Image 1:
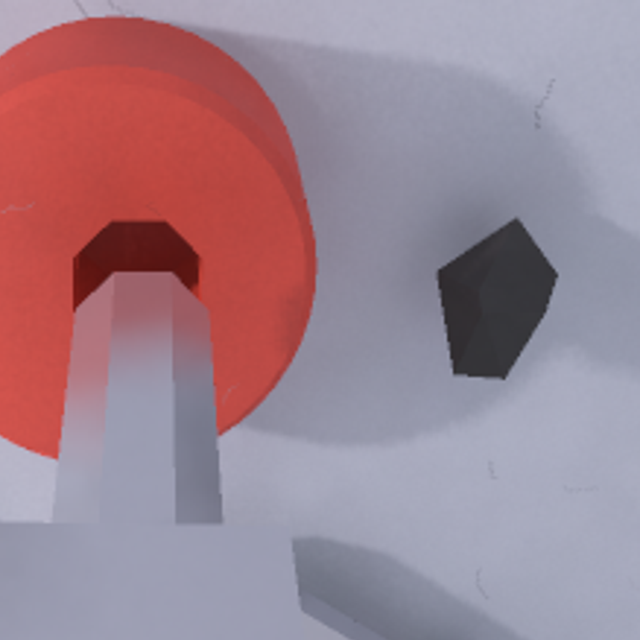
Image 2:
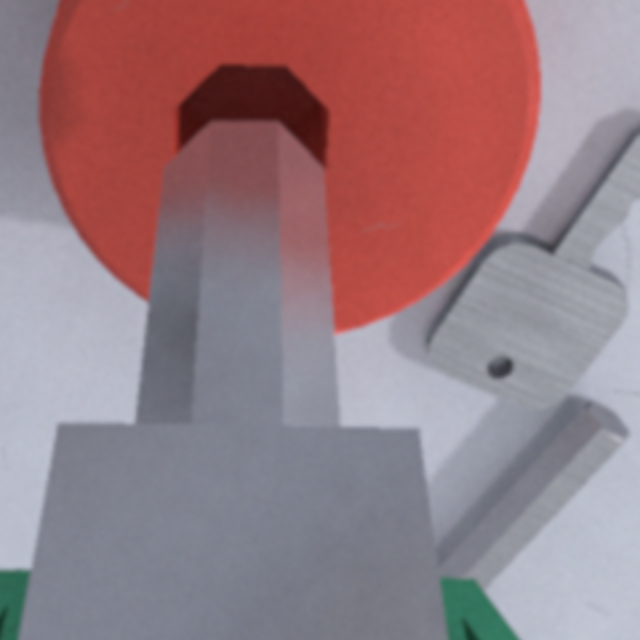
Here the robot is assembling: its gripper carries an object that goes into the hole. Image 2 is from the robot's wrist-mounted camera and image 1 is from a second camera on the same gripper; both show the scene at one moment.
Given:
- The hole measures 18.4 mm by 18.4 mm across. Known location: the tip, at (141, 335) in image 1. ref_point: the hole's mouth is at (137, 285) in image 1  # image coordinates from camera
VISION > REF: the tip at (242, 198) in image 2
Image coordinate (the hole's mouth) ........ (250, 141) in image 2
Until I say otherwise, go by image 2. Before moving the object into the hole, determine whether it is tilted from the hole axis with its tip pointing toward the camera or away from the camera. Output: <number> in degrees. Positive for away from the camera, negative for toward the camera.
0
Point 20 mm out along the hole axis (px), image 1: (135, 351)
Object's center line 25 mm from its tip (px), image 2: (239, 314)
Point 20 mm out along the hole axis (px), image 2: (249, 221)
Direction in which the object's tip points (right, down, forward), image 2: [0.06, -0.68, 0.73]
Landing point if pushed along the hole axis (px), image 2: (244, 139)
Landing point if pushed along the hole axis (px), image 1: (142, 287)
